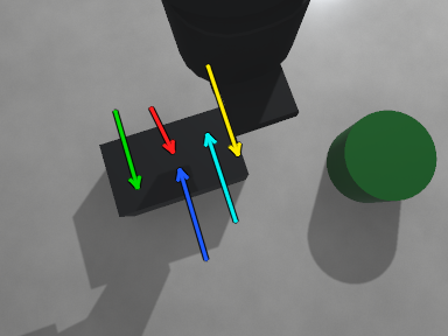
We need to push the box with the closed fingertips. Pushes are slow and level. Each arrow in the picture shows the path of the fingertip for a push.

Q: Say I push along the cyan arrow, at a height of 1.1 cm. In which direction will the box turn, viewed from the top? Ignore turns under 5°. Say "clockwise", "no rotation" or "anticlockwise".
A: anticlockwise
